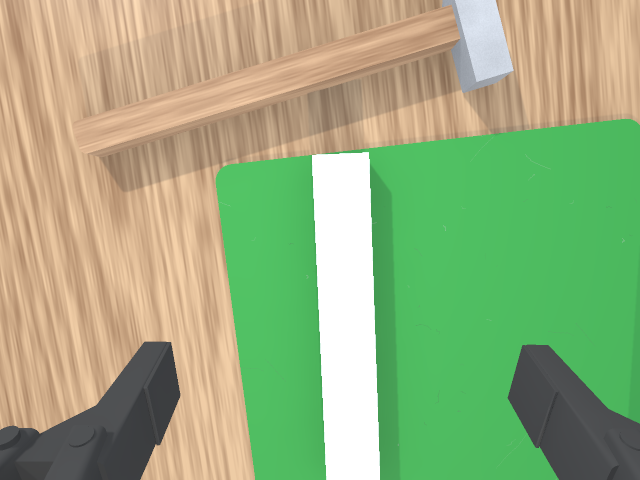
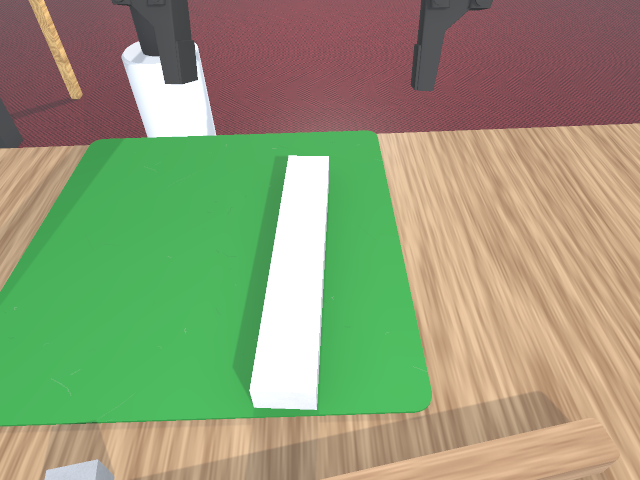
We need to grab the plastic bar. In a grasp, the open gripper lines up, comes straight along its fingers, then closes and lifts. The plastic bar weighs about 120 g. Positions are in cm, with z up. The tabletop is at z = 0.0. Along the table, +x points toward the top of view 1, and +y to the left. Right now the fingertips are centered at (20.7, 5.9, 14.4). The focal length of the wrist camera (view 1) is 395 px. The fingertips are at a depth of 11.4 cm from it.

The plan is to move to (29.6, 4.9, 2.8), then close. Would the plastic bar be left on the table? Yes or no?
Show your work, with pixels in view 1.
Open fingertips: (262, 133) and (435, 135)
Their height above the table: 2.8 cm
Way in: clear.
Between the pads: nothing. They close 1.7 cm to the side of it.
Answer: Yes

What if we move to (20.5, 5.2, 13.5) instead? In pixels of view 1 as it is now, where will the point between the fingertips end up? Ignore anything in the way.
(364, 365)

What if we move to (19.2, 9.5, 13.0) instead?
(233, 398)

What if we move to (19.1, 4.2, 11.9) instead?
(388, 387)

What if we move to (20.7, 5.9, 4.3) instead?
(332, 295)
